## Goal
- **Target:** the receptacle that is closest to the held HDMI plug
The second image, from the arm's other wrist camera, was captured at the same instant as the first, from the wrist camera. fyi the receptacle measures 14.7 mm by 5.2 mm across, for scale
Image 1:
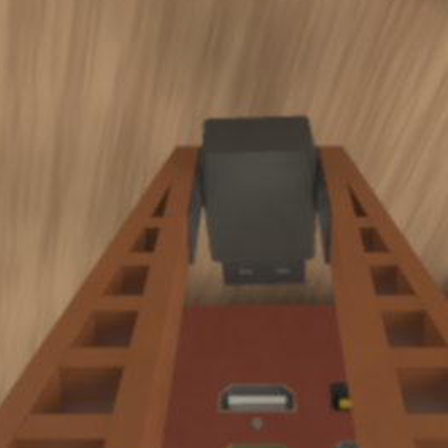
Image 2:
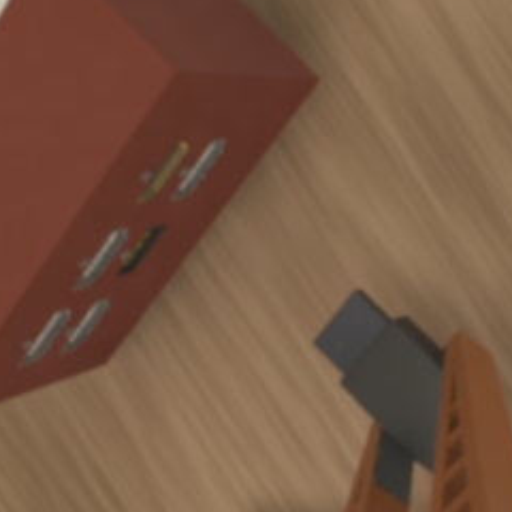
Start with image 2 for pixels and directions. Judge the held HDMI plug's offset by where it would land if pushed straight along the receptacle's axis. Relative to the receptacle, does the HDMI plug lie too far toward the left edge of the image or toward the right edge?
It lies too far toward the left edge.
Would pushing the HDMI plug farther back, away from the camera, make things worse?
Yes
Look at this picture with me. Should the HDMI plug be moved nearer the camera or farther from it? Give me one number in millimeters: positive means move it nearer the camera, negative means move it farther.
+2.2 mm
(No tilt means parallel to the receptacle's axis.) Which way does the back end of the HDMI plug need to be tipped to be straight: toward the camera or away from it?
The back end needs to be tipped away from the camera.
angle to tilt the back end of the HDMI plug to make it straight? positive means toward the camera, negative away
-4°
